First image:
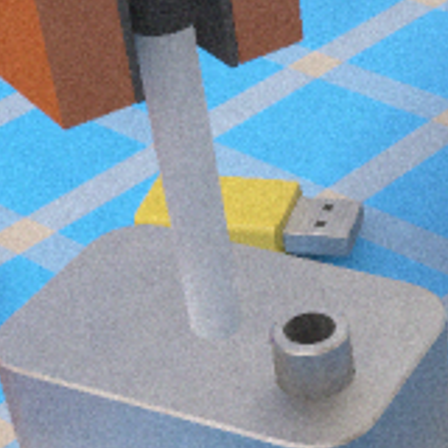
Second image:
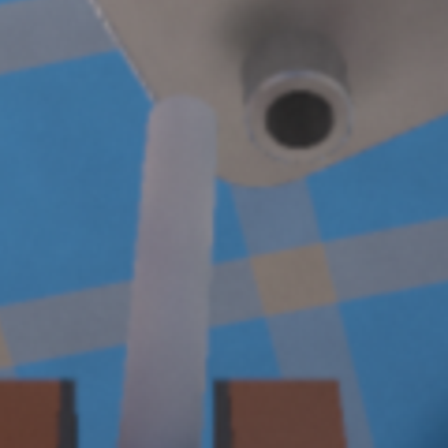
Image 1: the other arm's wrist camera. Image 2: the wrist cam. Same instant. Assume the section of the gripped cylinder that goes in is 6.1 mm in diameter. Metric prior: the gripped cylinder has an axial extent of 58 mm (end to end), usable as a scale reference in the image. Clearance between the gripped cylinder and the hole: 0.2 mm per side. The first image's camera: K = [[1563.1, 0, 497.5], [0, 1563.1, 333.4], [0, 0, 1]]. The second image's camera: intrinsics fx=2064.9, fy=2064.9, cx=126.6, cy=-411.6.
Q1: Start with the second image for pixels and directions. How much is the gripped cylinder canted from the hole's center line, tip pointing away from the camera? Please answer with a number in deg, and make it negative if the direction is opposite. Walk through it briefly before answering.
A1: Tip at (183, 118)
30 mm back along its center line: (163, 390)
If it were straight, that would be at (191, 353)
The difference has a component of 37.8 px away from the camera
At about 10.94 px/mm, that's 37.8 / 10.94 = 3.5 mm
Its tail end leans asin(3.5 / 30) = 7° that way, so its tip points towards the camera
Answer: -7
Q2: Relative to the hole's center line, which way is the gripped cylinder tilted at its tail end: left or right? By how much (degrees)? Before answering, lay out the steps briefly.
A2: Tip at (183, 118)
30 mm back along its center line: (163, 390)
If it were straight, that would be at (191, 353)
The difference has a component of 31.4 px left
At about 13.44 px/mm, that's 31.4 / 13.44 = 2.3 mm
Its tail end leans asin(2.3 / 30) = 4° that way, so its tip points right
Answer: left, 4°
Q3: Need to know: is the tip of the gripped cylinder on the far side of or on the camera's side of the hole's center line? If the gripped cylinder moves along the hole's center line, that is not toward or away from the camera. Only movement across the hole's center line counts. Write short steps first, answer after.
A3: The second image: tip at (183, 118), hole at (299, 119)
The first image: tip at (217, 325), hole at (309, 328)
Let g be the gap along the axis, d the offset away from the second image's camera, and s the offset to the right in the second image
s ≈ -10.2 mm
In the second image it looks -1.2 mm out along the axis: 0.57 g + 0.82 d + 0.04 s = -1.2
In the first image it looks 1.7 mm out along the axis: 0.8 g - 0.5 d + 0.34 s = 1.7
Solving: g = 4.1 mm, d = -3.8 mm
Answer: camera's side
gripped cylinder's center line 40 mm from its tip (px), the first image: (165, 43)
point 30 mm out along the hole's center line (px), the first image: (282, 112)
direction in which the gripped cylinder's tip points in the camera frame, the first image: [0.00, 0.70, 0.72]
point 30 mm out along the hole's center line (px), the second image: (328, 348)
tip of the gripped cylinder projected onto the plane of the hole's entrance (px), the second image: (182, 91)
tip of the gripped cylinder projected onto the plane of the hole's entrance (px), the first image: (222, 352)
